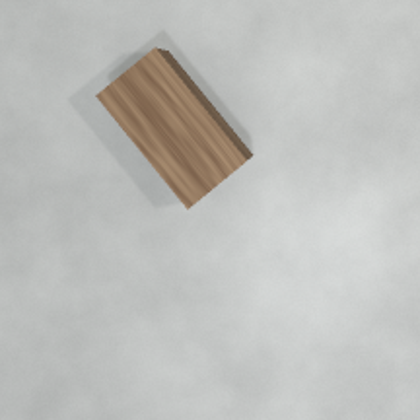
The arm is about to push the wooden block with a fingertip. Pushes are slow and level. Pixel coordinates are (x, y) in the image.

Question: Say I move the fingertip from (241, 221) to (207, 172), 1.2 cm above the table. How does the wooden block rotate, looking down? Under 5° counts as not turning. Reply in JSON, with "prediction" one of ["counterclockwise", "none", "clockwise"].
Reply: {"prediction": "none"}
